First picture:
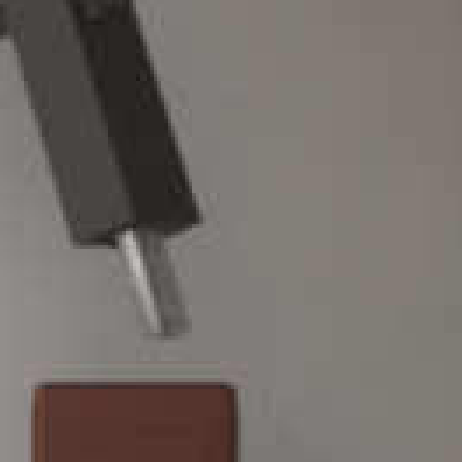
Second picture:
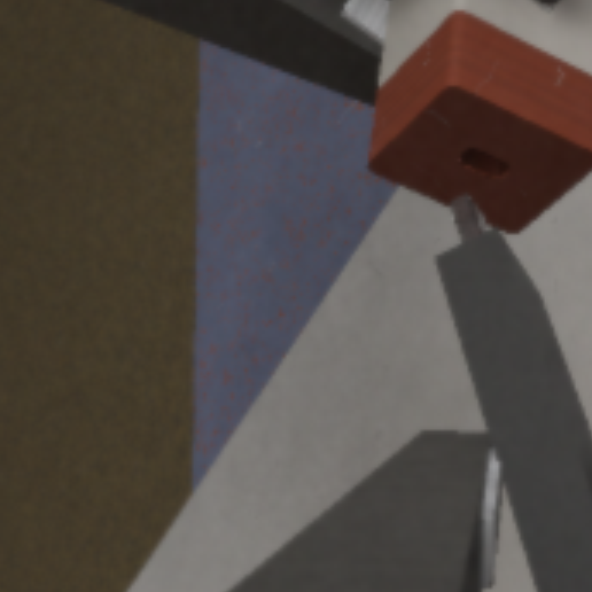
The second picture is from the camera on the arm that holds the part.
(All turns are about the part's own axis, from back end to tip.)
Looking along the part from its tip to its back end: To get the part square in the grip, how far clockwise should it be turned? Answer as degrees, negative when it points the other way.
-23
